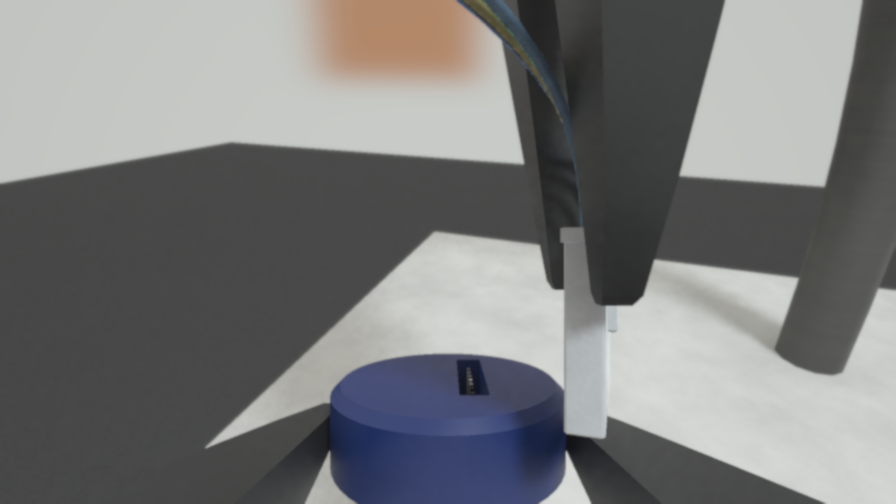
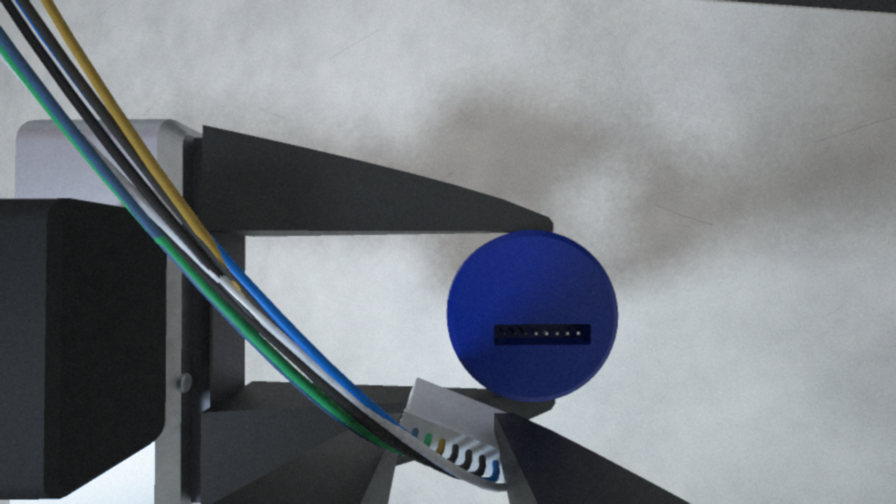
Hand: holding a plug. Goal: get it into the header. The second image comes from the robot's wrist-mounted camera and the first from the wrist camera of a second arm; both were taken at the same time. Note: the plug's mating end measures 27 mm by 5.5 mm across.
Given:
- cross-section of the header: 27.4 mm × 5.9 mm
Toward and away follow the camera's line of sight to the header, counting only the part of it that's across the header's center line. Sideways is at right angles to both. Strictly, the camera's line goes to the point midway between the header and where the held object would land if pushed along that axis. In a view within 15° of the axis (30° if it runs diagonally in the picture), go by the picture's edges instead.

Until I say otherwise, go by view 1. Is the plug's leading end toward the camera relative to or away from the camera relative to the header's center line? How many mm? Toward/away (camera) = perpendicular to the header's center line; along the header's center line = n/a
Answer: Toward, 20.3 mm
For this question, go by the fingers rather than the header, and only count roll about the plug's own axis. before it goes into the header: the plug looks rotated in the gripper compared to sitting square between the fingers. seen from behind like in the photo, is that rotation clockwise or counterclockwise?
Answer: clockwise
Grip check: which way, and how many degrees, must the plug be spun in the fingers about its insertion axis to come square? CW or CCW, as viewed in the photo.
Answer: CCW 22°
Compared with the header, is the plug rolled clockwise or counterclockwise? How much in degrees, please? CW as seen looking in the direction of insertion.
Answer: Clockwise, 22°
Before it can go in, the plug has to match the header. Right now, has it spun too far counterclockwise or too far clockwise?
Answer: clockwise
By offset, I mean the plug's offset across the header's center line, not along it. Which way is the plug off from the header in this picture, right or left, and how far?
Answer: Right, 22.4 mm
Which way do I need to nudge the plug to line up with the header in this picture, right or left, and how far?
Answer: Left, 22.4 mm
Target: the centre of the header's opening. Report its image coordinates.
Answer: [470, 374]
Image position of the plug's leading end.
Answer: [590, 404]
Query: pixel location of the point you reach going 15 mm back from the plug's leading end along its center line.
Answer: [590, 314]
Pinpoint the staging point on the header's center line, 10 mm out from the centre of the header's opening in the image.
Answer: [470, 329]
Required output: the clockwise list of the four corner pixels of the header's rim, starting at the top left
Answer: [456, 359], [479, 359], [490, 395], [459, 395]
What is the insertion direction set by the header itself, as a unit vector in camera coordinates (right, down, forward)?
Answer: [0.00, 1.00, 0.00]
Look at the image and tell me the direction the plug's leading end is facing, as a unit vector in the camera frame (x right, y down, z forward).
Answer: [0.00, 1.00, 0.00]
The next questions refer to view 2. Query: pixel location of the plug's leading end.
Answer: [458, 403]
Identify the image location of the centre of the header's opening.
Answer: [542, 334]
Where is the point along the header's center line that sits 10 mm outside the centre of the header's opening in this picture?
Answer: [551, 341]
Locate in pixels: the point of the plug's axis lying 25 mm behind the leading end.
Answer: [461, 442]
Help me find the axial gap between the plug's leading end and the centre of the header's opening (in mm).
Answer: 1.9 mm
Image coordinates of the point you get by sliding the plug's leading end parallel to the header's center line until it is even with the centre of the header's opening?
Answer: [458, 401]
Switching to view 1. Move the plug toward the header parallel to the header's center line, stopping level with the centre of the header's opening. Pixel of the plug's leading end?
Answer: [590, 416]
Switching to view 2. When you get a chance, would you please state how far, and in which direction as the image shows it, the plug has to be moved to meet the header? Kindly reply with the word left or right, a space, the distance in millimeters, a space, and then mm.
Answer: right 29.6 mm
